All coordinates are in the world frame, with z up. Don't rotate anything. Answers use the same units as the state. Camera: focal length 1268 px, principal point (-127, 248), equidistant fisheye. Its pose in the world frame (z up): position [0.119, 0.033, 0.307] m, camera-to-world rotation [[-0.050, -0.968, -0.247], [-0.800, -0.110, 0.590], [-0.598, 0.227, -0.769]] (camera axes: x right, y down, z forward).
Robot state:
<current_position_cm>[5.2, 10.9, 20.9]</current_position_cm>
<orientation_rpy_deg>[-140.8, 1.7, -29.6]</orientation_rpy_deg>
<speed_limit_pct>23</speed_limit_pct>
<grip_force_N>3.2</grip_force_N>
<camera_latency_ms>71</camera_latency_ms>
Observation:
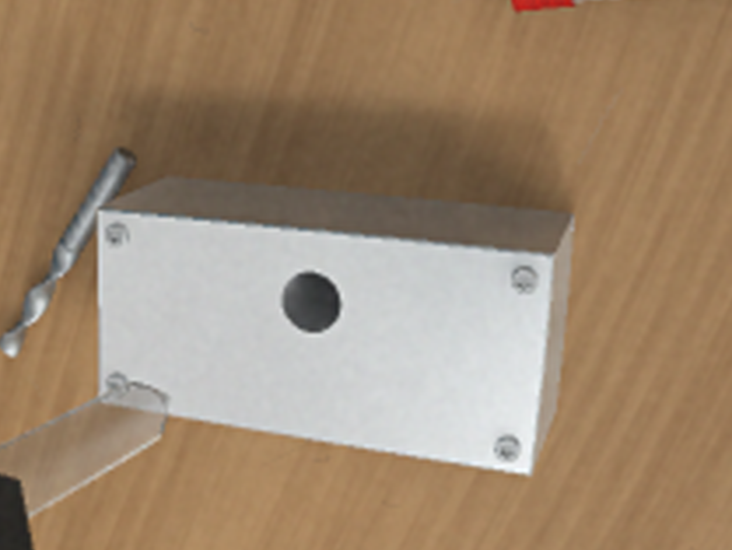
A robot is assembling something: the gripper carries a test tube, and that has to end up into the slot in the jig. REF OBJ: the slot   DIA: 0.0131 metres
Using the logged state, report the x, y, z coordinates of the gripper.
[5.2, 10.9, 20.9]

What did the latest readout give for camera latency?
71 ms
